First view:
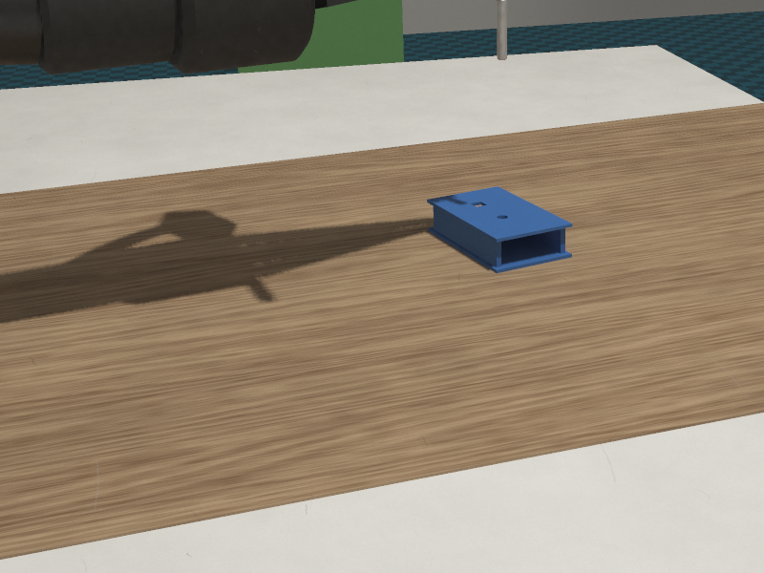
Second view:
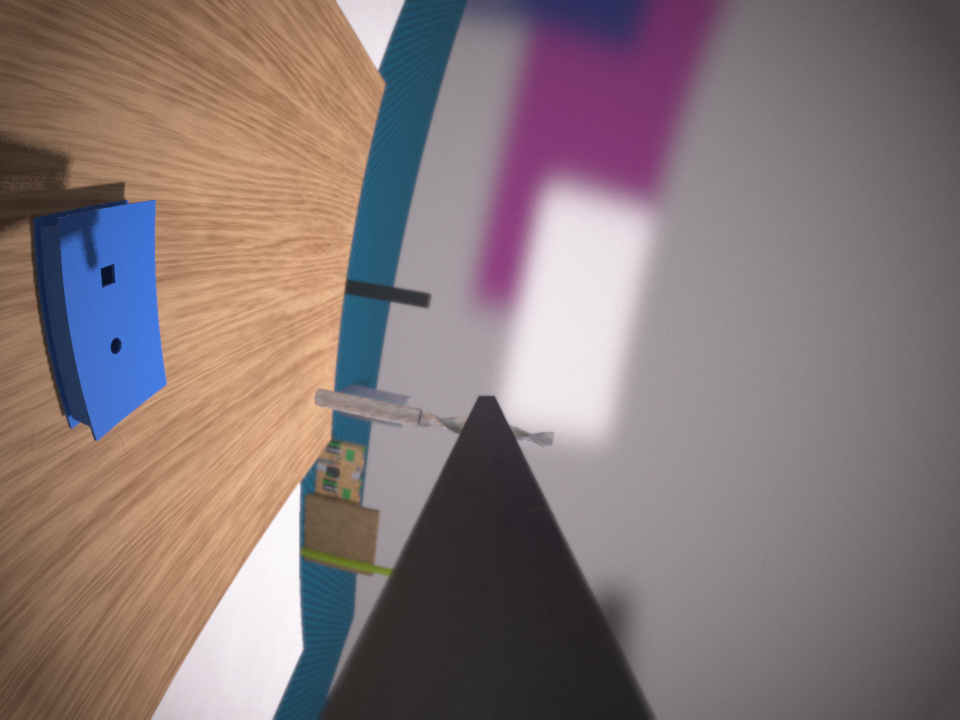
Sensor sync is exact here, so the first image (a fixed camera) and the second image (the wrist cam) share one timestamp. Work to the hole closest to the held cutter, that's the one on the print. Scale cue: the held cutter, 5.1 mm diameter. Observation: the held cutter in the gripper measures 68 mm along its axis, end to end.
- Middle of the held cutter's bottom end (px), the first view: x=502, y=59
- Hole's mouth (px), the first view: x=502, y=217
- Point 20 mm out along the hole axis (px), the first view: x=502, y=181
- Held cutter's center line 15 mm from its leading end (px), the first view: x=502, y=30
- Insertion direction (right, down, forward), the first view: [0.04, 0.93, 0.37]
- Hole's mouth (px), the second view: x=116, y=345
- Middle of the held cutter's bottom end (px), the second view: x=316, y=396
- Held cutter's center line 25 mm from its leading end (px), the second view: x=400, y=414
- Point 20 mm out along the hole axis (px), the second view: x=151, y=355
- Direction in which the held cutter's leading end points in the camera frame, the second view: [-0.98, -0.18, -0.07]
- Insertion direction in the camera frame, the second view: [-0.98, -0.18, -0.07]
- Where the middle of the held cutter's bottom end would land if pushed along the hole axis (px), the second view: x=115, y=346
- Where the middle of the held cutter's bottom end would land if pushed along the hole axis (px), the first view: x=502, y=217
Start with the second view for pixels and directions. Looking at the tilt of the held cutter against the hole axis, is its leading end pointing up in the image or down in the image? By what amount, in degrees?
0°
